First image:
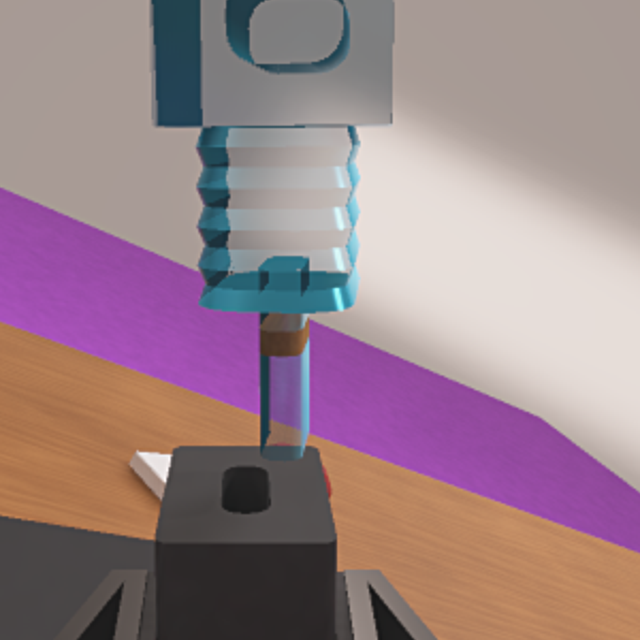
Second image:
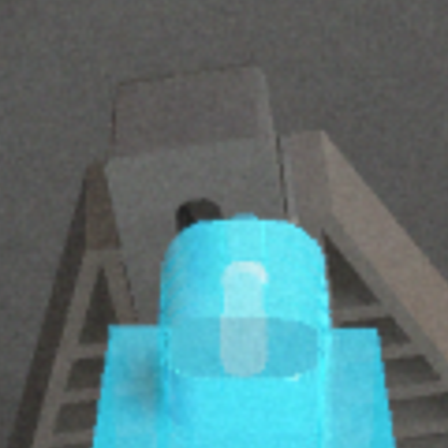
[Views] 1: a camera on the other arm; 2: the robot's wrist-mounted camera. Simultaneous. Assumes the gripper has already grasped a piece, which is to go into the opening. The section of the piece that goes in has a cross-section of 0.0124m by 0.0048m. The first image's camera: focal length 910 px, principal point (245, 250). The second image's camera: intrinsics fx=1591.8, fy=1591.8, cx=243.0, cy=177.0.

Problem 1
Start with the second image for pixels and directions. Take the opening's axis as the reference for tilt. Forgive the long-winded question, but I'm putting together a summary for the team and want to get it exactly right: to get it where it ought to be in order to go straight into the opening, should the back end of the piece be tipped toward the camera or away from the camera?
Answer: Away
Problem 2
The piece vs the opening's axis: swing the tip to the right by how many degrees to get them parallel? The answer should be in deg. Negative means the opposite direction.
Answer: -1
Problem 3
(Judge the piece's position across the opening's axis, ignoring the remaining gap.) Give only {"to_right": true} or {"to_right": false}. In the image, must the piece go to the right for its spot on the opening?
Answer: {"to_right": false}
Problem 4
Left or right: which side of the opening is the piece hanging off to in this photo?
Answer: right
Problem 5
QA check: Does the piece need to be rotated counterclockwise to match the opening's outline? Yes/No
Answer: Yes
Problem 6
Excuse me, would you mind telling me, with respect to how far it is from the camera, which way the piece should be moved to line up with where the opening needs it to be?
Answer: Farther from the camera
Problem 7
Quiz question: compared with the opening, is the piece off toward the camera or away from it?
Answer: Toward it
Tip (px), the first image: (285, 443)
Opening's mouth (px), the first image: (245, 488)
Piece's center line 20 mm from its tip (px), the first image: (284, 274)
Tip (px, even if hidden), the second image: (243, 261)
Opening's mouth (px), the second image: (204, 248)
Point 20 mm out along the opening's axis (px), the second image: (203, 340)
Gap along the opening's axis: 5.3 mm
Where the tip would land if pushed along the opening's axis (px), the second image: (243, 238)
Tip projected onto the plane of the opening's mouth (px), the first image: (285, 486)
